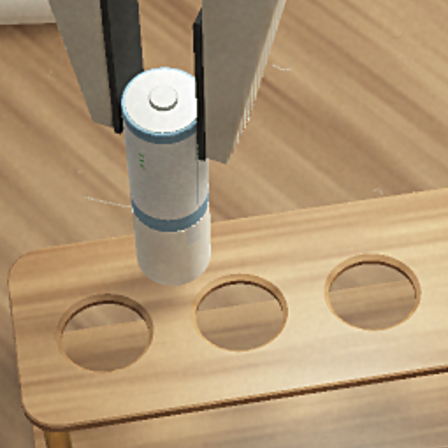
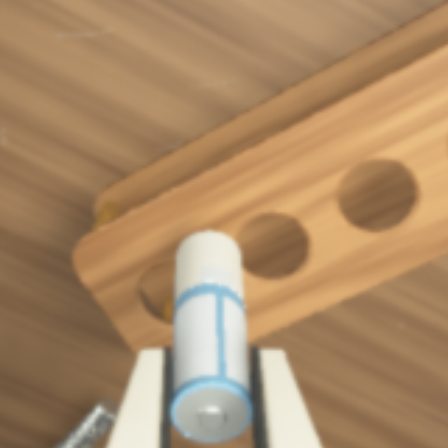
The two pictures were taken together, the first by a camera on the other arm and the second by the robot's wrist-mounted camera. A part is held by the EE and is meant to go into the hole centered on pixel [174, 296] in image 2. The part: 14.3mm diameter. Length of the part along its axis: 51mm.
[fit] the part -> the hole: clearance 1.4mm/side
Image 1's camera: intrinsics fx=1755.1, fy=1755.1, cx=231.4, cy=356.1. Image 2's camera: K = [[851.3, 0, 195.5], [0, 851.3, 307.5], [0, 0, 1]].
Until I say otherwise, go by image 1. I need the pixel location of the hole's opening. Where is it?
[104, 332]

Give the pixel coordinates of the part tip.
[173, 254]

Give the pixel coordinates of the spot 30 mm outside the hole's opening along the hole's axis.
[89, 234]

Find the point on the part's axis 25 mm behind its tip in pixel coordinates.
[168, 183]

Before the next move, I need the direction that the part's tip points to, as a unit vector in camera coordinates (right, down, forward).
[0.00, 0.47, 0.88]

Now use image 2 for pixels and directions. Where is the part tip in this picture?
[208, 258]

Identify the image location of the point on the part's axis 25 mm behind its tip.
[209, 327]

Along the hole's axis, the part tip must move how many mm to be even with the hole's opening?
9.5 mm

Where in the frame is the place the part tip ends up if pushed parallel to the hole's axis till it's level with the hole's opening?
[210, 239]

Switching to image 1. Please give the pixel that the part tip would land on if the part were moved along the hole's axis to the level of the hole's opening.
[176, 285]

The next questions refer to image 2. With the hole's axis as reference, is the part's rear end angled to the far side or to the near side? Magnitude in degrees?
Far side, 6°

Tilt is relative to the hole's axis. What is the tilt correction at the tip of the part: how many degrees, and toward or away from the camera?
6° away from the camera

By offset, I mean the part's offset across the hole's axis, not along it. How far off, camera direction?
16.7 mm too close to the camera.

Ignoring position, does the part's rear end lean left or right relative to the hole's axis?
Right

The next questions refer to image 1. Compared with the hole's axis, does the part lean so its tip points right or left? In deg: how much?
Left, 1°
